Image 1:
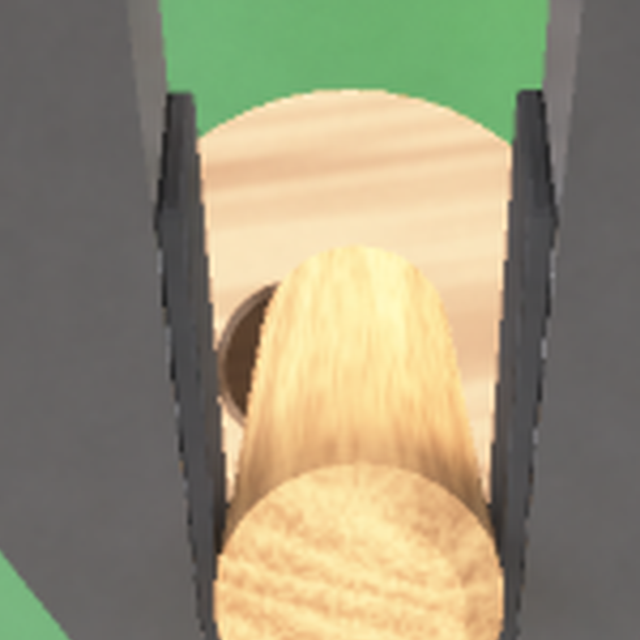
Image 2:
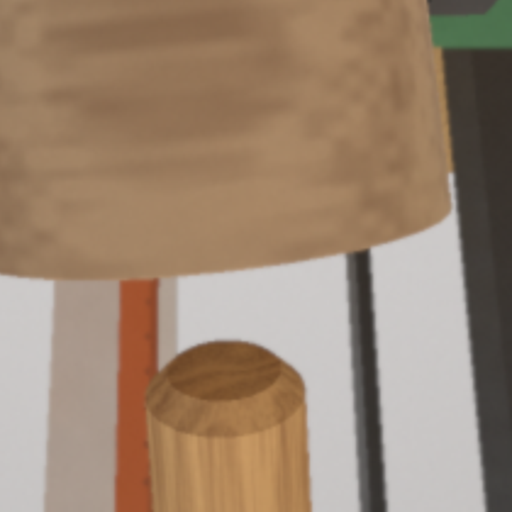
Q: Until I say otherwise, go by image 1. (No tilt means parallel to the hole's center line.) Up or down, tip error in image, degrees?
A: Up 14°
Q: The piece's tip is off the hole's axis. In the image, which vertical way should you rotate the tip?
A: Down
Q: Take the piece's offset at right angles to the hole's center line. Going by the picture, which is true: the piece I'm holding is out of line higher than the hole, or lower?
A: higher
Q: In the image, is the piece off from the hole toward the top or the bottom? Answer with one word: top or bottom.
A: top
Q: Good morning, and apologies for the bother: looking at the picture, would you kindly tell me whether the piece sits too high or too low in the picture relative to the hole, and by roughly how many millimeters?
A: Too high, by 3 mm
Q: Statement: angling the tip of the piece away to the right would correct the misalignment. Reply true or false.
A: false
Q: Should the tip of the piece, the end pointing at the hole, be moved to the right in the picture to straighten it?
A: No
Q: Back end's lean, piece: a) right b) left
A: b
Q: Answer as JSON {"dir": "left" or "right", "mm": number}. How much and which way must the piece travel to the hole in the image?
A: {"dir": "left", "mm": 4}
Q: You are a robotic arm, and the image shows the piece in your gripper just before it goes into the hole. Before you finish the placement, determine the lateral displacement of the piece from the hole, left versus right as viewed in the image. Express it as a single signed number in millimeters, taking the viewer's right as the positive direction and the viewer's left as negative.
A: +4 mm
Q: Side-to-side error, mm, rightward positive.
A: 4 mm
